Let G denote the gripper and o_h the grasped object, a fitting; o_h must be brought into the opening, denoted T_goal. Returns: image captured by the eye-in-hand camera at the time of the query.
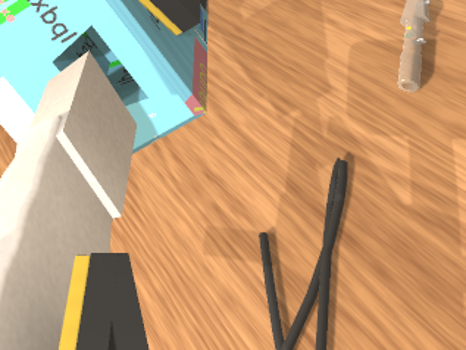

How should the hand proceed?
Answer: Turn the fitting 6 degrees counterclockwise, as seen from its back end. Then push it straight in.
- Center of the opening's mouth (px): (97, 76)
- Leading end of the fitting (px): (90, 96)
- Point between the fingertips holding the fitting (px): (24, 308)
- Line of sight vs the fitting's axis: 33 degrees
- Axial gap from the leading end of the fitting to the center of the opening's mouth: 6.2 mm
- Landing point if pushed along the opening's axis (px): (96, 75)
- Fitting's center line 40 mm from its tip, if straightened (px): (26, 323)
